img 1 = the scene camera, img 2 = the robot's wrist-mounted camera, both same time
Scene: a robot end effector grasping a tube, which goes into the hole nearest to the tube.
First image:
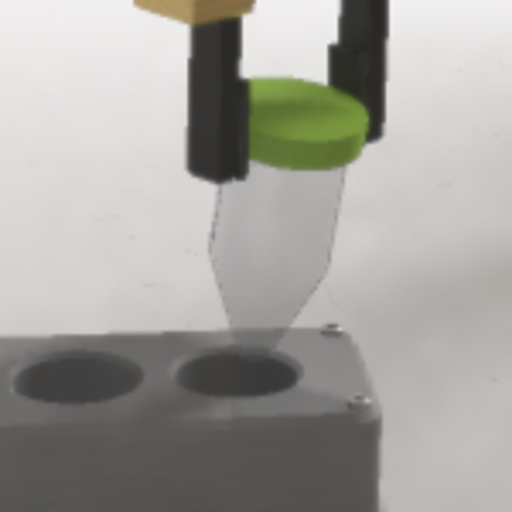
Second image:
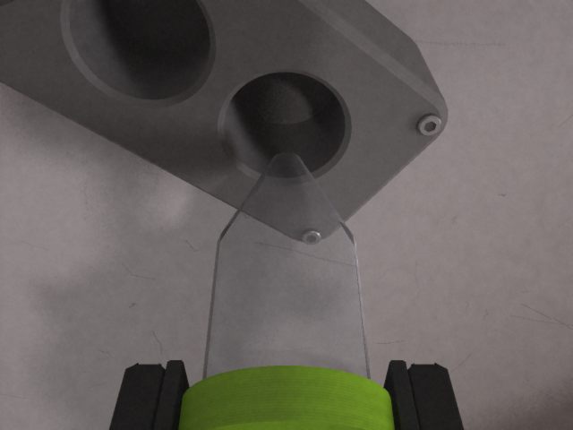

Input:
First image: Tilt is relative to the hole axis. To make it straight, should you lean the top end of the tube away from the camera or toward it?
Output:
away

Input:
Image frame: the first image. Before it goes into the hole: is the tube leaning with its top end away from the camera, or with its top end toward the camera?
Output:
toward

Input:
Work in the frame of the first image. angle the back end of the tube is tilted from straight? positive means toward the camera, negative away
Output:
+7°

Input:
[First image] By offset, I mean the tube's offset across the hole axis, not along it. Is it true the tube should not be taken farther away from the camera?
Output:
No

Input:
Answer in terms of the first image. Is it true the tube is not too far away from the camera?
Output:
Yes

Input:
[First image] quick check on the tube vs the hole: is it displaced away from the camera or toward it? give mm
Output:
toward the camera, 3.0 mm

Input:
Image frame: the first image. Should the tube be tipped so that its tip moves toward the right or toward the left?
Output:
Its tip should move toward the right.

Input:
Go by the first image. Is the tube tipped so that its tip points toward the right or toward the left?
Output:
Its tip points toward the left.

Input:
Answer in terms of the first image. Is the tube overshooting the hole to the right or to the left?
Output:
right

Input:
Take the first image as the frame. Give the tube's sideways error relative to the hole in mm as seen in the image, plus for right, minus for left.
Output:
+3.3 mm
